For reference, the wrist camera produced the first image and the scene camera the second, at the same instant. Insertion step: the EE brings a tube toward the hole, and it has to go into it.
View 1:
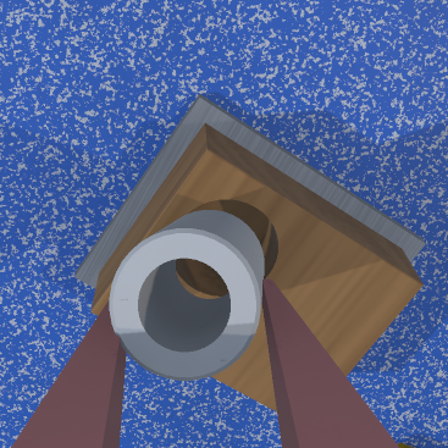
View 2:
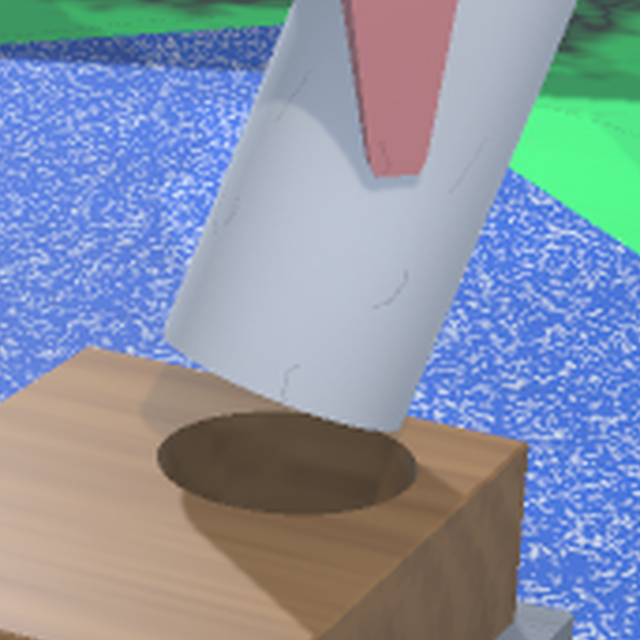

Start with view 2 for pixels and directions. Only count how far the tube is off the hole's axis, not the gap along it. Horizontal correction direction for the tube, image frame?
right

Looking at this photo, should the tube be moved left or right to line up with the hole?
It should be moved right.

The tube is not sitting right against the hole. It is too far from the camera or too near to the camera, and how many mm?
Too far from the camera, by 4.6 mm.

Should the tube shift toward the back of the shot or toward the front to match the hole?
Toward the front

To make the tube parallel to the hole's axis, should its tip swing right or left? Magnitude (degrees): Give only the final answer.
18.6 deg right

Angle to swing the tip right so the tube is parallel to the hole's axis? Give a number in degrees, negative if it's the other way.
+18.6

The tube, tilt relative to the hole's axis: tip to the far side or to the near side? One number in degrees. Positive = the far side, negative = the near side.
-10.8

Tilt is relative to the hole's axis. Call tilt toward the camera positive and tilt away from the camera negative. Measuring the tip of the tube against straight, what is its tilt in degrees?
+10.8°

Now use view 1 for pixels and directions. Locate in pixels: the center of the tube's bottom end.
(209, 265)

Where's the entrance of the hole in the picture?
(224, 249)

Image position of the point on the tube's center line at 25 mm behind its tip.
(200, 279)

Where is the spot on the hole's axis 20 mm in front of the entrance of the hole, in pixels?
(228, 284)

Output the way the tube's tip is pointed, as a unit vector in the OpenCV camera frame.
[0.04, 0.01, 1.00]

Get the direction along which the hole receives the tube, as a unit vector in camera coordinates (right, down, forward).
[-0.08, -0.33, 0.94]

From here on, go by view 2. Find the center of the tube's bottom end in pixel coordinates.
(281, 377)

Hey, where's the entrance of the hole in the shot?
(287, 461)

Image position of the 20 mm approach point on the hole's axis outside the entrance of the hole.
(295, 304)

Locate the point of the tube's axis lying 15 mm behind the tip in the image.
(328, 262)

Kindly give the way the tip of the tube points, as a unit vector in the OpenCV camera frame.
[-0.36, 0.92, 0.17]

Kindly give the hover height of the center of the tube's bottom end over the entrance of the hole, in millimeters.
8.8

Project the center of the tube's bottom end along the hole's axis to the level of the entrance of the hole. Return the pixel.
(278, 445)

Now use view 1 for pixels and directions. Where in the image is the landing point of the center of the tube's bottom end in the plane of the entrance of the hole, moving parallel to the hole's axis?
(208, 250)

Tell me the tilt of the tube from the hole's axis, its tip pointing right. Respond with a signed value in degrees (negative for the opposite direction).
+5.0
